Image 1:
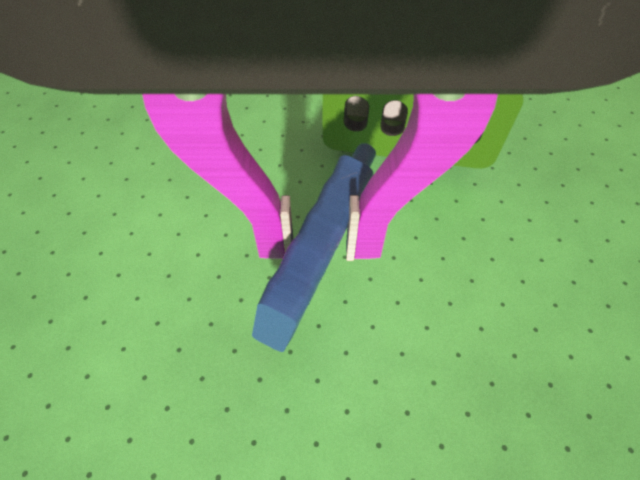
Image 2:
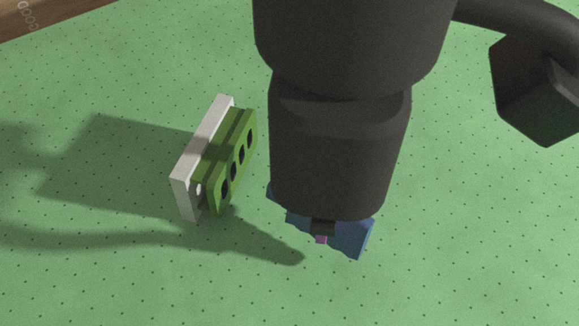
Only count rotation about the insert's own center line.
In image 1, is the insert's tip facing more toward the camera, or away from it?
Away
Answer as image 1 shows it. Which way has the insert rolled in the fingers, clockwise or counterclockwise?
Clockwise
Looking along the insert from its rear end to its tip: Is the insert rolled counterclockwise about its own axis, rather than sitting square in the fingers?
No
